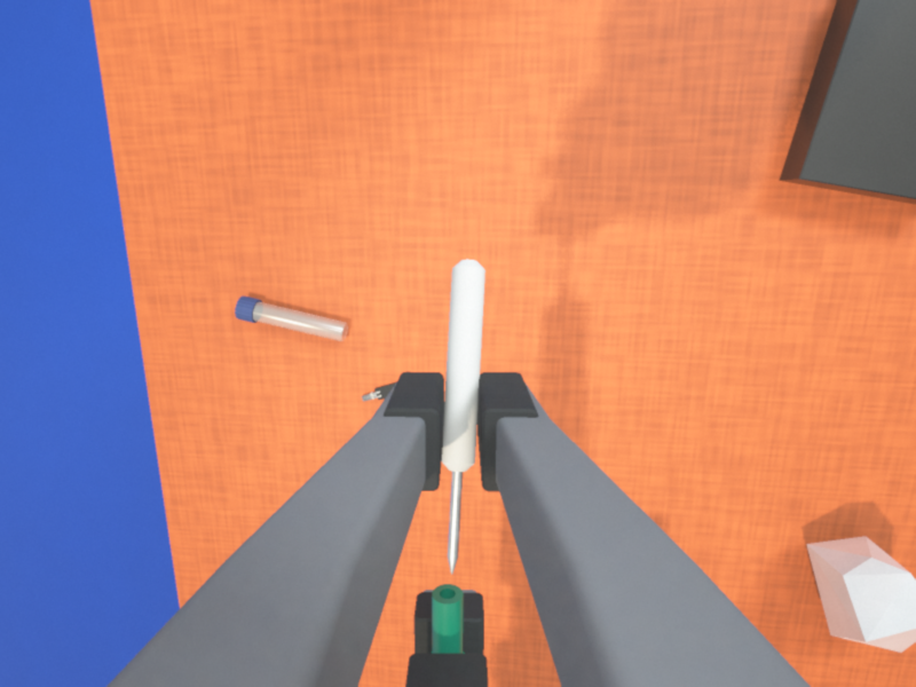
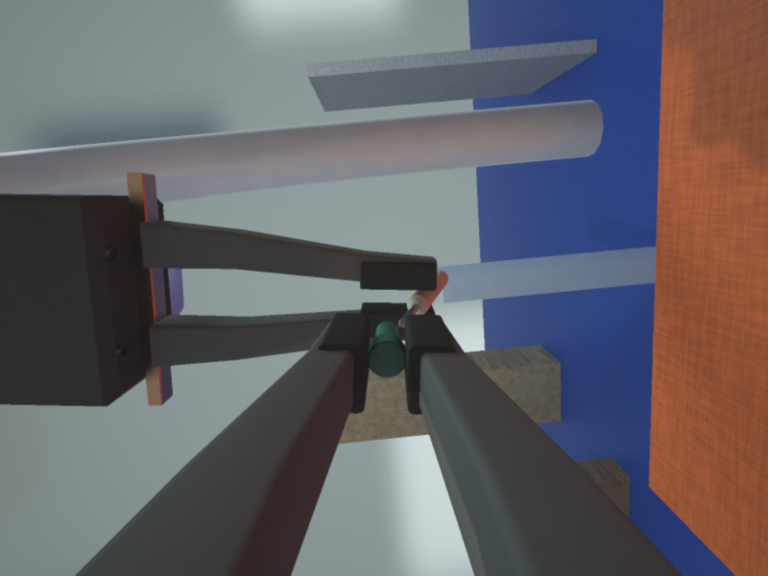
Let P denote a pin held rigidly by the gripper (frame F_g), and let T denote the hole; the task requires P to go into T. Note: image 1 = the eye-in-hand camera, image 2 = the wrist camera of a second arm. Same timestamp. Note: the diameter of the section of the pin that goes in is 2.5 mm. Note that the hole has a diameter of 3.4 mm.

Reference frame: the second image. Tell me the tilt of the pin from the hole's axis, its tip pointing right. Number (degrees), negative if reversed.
-16

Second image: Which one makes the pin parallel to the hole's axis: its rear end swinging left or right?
Left

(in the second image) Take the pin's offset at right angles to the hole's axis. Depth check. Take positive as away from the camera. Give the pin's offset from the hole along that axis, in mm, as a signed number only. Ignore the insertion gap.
-1

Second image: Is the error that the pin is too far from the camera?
No

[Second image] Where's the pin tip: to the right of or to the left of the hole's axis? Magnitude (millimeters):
4 mm right

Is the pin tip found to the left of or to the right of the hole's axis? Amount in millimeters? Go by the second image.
4 mm right

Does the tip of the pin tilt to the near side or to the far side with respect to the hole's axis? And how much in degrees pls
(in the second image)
2° to the far side

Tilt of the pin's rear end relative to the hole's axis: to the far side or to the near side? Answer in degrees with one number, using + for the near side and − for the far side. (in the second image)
2
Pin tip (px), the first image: (451, 573)
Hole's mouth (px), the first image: (447, 593)
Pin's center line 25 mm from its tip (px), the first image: (458, 458)
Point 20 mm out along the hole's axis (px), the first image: (447, 507)
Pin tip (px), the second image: (399, 327)
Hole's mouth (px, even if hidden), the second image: (387, 331)
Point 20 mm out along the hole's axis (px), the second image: (387, 314)
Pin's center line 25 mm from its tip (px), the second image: (417, 304)
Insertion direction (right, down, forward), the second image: [-0.01, 0.20, -0.98]
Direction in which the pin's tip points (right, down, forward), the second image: [-0.29, 0.23, -0.93]
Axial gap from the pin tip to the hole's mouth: 2 mm
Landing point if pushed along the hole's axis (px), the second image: (399, 329)
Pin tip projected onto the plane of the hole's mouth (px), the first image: (451, 583)

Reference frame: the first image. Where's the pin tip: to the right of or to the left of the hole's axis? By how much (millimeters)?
1 mm right
